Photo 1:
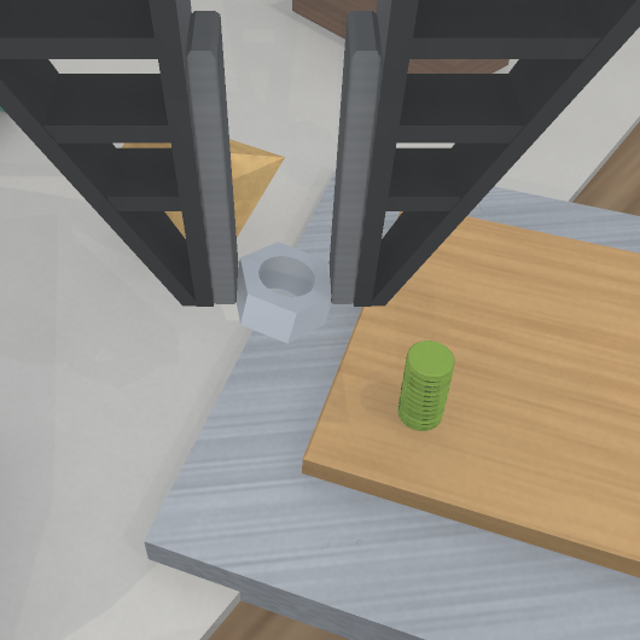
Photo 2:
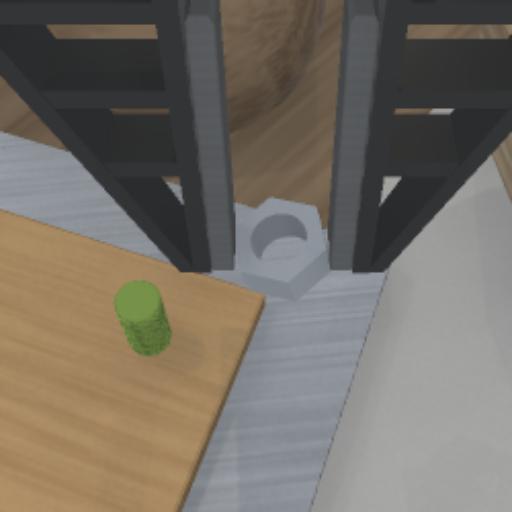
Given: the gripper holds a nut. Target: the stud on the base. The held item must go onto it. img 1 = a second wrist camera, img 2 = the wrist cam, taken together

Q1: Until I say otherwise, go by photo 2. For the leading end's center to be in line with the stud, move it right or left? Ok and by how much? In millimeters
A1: Left, 18.3 mm
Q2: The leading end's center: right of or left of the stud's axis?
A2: Right
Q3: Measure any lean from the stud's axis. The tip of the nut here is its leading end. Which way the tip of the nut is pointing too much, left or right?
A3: It points too much to the right.
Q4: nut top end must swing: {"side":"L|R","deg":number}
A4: {"side":"R","deg":11}
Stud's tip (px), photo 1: (431, 357)
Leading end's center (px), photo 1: (278, 308)
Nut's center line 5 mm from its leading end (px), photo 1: (286, 276)
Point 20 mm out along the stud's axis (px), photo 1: (455, 233)
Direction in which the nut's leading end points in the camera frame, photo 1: [-0.19, 0.71, 0.67]
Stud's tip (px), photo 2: (137, 300)
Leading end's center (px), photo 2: (287, 260)
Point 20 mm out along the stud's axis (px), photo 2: (106, 214)
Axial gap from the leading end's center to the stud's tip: 9.3 mm
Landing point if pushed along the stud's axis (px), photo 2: (286, 296)
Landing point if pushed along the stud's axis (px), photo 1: (278, 361)
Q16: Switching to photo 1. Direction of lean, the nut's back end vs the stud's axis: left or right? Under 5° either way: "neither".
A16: Right
